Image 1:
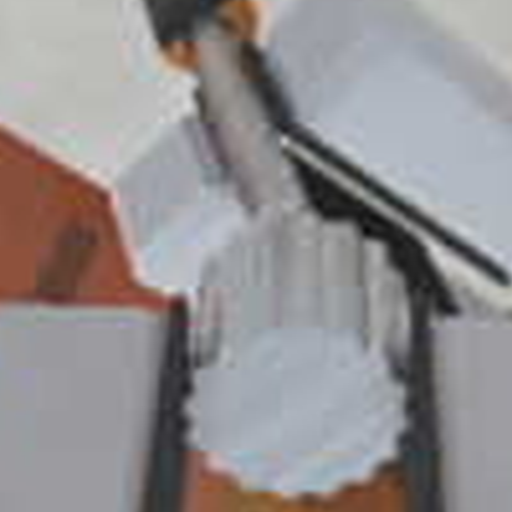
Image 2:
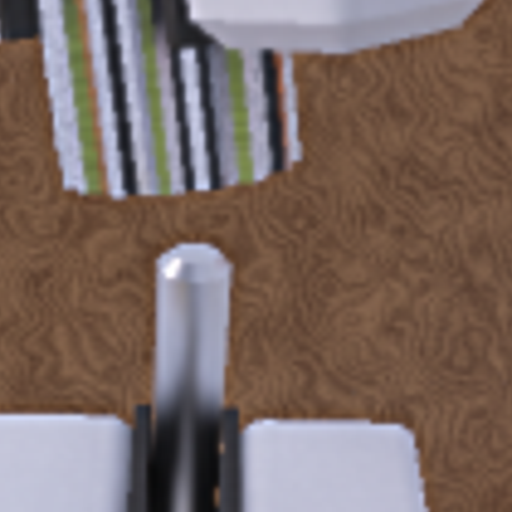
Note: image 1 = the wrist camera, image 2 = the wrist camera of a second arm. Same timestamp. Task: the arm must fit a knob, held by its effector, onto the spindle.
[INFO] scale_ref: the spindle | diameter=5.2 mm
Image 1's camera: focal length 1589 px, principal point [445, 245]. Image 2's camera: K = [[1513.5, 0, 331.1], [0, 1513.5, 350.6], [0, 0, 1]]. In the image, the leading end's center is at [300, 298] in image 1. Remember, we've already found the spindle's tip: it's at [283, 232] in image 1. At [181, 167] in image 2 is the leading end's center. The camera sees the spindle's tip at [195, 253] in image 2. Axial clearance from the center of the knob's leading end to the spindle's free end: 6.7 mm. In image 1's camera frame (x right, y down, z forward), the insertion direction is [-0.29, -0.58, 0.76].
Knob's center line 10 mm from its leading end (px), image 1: [297, 382]
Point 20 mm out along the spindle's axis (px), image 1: [346, 397]
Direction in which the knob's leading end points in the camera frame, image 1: [-0.06, -0.58, 0.82]
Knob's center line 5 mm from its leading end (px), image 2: [173, 93]
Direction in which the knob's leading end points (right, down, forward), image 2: [0.08, 0.94, 0.33]
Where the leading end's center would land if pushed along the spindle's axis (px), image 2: [177, 258]
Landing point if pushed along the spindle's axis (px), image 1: [281, 247]
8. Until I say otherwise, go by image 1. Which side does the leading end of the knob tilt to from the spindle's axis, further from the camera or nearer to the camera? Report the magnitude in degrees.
Further, 6°
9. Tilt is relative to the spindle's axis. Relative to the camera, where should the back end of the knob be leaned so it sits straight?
Away from the camera
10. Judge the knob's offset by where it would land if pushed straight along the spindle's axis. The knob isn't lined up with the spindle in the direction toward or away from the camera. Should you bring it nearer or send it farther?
Nearer
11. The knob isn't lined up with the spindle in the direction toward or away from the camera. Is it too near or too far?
Too far
